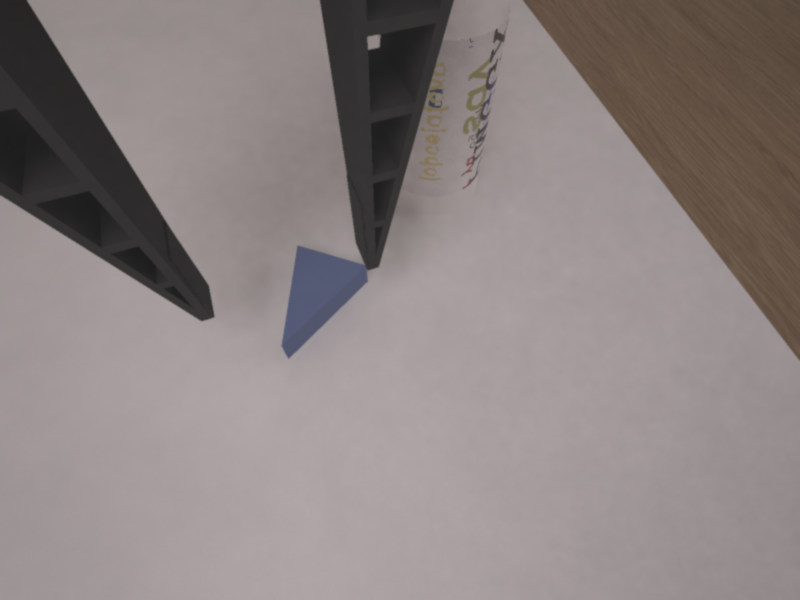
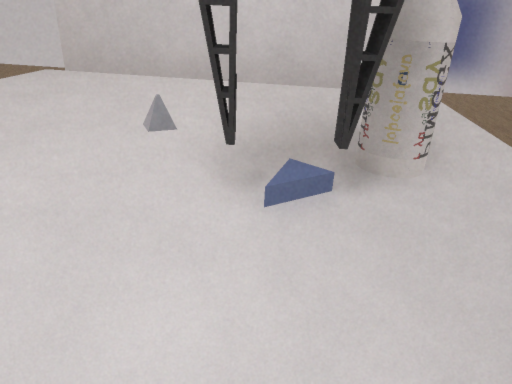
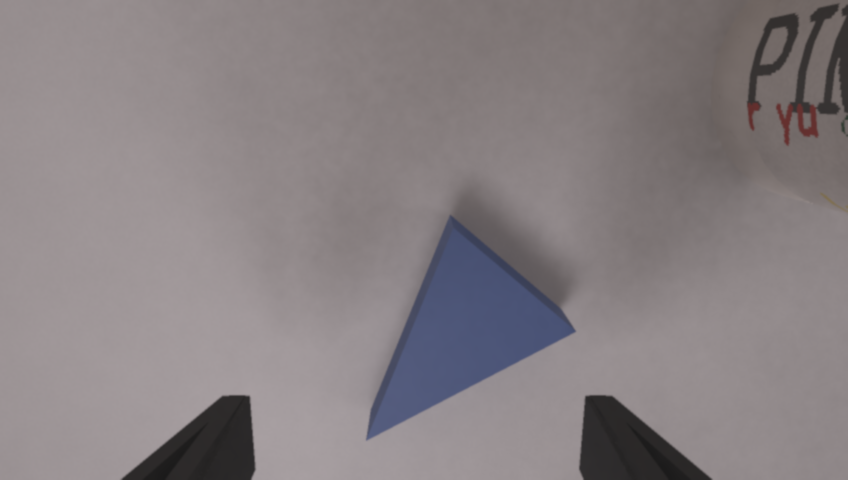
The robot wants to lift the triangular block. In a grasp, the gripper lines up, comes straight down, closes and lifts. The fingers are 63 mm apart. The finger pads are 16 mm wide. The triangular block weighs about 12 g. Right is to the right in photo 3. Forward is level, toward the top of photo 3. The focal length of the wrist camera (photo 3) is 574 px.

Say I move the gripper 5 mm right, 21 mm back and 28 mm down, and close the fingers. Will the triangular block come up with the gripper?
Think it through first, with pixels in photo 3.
Open fingertips: (309, 440) and (562, 440)
Their height above the table: 8 mm
Way in: clear.
The fingers overlap it by 6 mm from their tips.
Width at the pads: 7 mm
Once gripped, the pads press on it about 20° from head-on.
Weight: about 12 g
Center of mass: (461, 324), 32 mm horizontally from the middle of where it's gripped
The pads can hold that.
Answer: Yes.

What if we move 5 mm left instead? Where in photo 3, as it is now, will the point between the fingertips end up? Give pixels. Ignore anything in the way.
(393, 432)

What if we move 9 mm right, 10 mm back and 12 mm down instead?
(460, 441)
